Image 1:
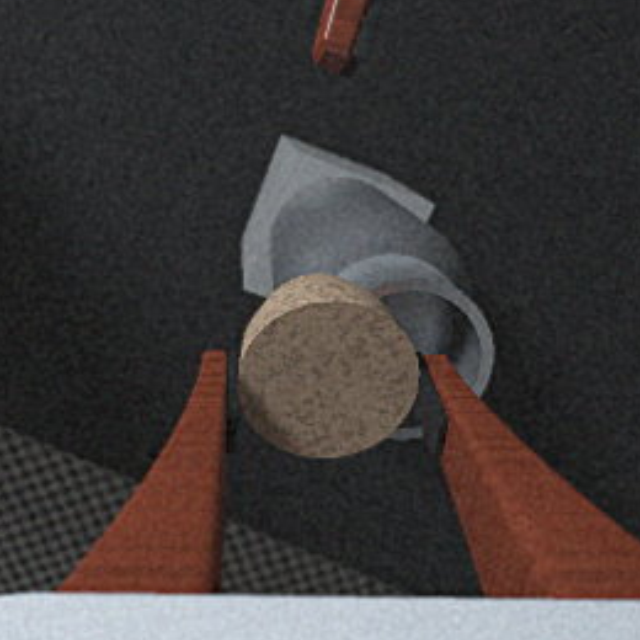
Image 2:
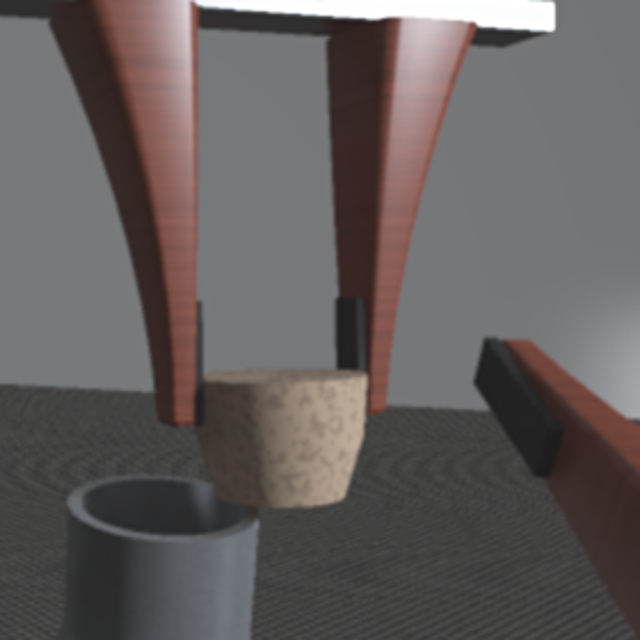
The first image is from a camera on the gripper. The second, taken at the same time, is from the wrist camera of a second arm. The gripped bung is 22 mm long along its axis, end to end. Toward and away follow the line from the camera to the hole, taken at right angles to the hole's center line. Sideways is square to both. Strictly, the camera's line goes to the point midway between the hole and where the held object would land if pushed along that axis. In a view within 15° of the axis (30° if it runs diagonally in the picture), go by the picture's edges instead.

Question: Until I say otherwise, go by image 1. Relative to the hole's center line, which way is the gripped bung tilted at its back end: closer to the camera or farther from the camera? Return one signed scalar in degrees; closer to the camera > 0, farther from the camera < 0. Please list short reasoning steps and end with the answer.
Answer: Leading end at x=315, y=327
20 mm back along its center line: x=326, y=377
If it were straight, that would be at x=326, y=360
The difference has a component of 15.9 px farther from the camera
At about 5.28 px/mm, that's 15.9 / 5.28 = 3.0 mm
Its back end leans asin(3.0 / 20) = 9° that way, so its leading end points closer to the camera
So: -9

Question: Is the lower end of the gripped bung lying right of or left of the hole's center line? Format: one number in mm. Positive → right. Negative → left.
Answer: -13.7

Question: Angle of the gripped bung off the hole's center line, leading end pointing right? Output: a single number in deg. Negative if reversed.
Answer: 4

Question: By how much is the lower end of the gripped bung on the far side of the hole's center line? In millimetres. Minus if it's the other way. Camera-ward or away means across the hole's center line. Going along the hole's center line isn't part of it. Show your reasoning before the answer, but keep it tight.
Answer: Image 1: leading end at x=315, y=327, hole at x=407, y=361
Image 2: leading end at x=279, y=494, hole at x=162, y=505
Let g be the gap along the axis, d the offset away from image 1's camera, and s the offset to the right in image 1
s ≈ -13.7 mm
In image 1 it looks -15.1 mm out along the axis: 0.39 g + 0.92 d + 0.1 s = -15.1
In image 2 it looks 3.6 mm out along the axis: 0.94 g + 0.21 d - 0.27 s = 3.6
Solving: g = 3.6 mm, d = -16.4 mm
So: -16.4

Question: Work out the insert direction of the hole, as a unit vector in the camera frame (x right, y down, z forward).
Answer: [0.00, -0.33, 0.94]

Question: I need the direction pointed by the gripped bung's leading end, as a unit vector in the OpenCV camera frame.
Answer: [0.00, -0.48, 0.88]

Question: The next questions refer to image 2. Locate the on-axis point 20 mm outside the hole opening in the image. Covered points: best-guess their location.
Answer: x=167, y=402

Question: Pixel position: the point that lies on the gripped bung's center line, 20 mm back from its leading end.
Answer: x=277, y=386

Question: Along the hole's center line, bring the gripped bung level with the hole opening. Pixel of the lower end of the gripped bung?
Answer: x=277, y=511

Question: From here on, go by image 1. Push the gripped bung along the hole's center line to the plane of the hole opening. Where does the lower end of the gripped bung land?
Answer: x=314, y=322
